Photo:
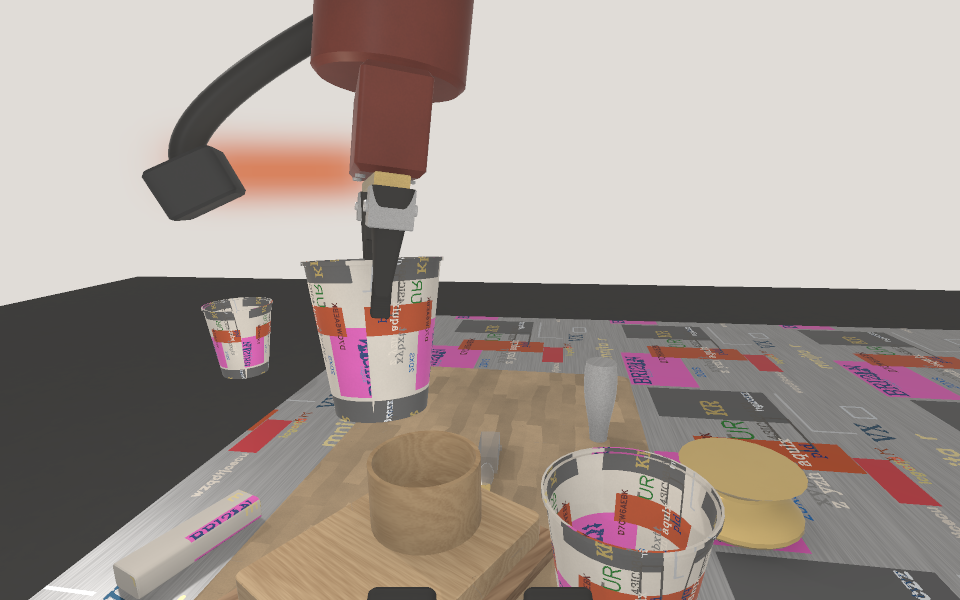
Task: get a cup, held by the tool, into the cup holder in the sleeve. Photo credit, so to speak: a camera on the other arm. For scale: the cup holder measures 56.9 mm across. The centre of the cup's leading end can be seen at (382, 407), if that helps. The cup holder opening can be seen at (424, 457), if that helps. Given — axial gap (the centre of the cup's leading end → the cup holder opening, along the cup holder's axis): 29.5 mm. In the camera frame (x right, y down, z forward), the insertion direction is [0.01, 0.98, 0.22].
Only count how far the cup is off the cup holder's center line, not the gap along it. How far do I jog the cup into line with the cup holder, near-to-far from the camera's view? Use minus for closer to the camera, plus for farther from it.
-4.2 mm
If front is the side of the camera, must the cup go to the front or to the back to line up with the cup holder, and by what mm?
To the front, 4.2 mm.
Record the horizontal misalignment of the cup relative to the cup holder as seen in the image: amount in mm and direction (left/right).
21.1 mm left
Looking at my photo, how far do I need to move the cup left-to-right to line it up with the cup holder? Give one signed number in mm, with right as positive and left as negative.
+21.1 mm
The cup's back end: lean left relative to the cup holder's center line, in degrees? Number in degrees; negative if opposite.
0
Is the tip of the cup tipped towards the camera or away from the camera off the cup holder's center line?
Towards
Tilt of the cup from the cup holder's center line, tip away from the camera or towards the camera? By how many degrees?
7° towards
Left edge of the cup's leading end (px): (336, 411)
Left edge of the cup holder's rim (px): (371, 462)
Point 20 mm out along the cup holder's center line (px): (422, 423)
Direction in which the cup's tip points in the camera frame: [0.03, 0.99, 0.10]
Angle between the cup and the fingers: 9°
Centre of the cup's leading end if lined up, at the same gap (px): (422, 407)
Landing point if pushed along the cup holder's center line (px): (385, 457)
